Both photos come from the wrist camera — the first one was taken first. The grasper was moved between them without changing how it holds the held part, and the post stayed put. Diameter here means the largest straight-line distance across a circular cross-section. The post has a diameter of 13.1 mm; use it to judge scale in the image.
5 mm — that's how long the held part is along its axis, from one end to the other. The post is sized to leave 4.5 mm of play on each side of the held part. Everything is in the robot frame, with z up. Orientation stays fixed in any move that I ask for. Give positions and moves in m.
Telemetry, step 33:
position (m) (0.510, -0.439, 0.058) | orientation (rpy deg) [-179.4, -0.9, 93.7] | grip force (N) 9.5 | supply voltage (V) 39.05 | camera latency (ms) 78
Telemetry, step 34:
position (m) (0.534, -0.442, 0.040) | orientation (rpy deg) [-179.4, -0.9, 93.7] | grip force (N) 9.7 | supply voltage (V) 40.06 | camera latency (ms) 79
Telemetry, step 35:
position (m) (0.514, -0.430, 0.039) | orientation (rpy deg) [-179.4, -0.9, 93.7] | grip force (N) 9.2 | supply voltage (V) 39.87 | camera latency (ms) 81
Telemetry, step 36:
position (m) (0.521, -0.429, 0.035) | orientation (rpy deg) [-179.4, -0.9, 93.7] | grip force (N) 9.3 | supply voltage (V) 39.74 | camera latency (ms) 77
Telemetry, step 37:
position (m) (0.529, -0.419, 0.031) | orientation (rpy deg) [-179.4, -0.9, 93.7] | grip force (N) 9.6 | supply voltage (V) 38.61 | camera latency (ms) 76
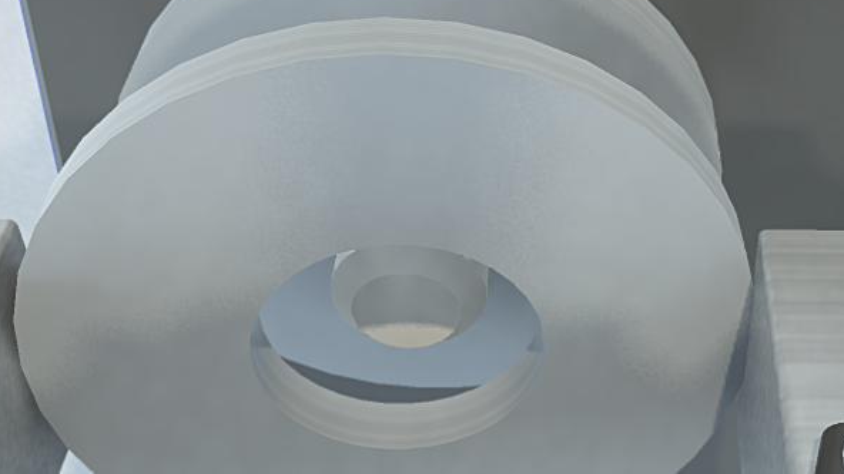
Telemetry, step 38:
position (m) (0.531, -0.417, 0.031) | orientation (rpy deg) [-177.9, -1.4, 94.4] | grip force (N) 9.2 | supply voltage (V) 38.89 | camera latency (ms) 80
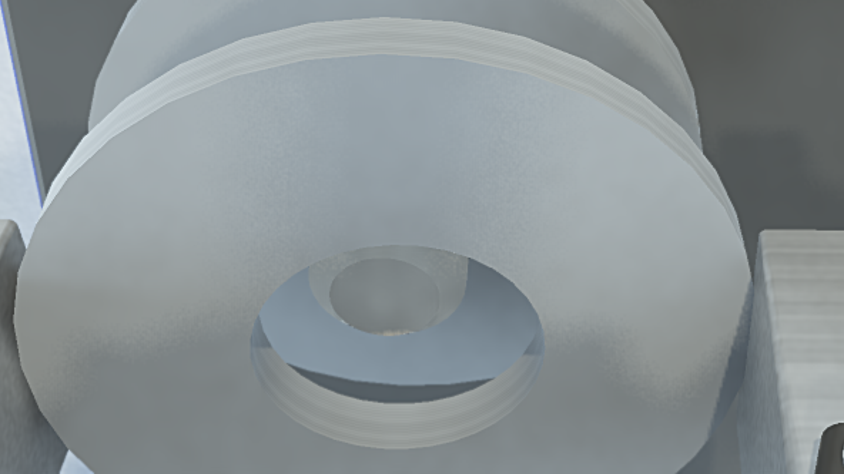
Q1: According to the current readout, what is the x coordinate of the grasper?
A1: 0.531 m

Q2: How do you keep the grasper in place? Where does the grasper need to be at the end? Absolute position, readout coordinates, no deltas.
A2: (0.531, -0.417, 0.031)
